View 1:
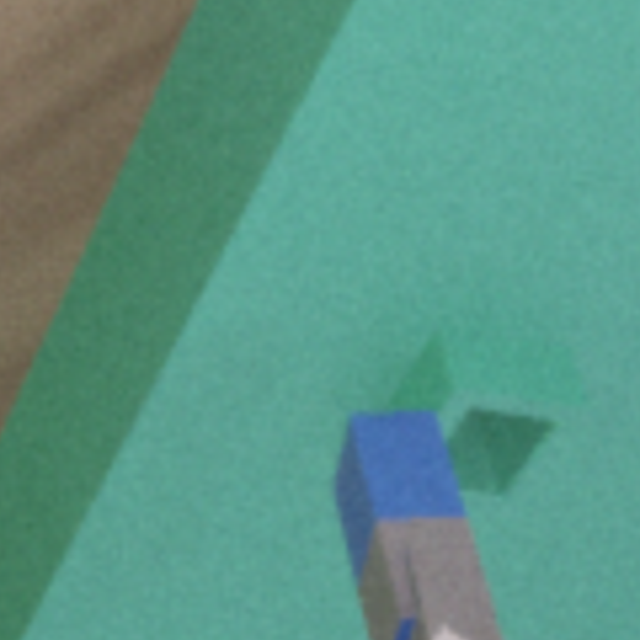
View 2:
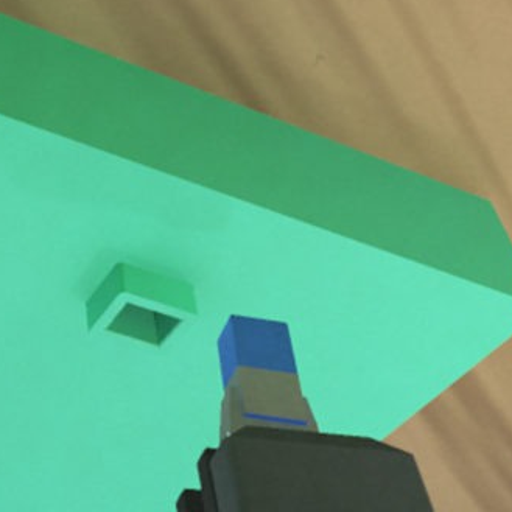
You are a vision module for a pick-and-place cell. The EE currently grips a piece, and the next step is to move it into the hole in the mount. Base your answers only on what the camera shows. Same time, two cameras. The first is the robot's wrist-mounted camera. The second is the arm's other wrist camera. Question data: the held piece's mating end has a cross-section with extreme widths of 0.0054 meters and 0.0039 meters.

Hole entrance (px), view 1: (486, 455)
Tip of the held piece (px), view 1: (381, 446)
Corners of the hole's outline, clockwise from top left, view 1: (470, 410), (557, 423), (502, 498), (418, 486)
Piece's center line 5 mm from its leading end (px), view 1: (407, 540)
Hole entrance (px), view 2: (143, 325)
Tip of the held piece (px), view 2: (251, 330)
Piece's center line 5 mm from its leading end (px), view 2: (259, 375)
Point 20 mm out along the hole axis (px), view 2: (166, 510)
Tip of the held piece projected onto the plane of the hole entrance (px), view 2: (241, 286)
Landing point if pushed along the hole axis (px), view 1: (359, 356)

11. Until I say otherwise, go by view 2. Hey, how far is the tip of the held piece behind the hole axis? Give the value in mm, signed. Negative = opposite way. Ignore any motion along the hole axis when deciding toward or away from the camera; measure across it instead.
-4

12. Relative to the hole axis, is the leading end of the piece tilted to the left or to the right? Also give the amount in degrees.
2 deg right

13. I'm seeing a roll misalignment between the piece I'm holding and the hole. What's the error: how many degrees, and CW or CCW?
14° CCW

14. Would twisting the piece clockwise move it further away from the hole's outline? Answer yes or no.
No

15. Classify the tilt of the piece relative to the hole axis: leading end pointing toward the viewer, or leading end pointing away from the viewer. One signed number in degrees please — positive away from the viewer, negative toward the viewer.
-1
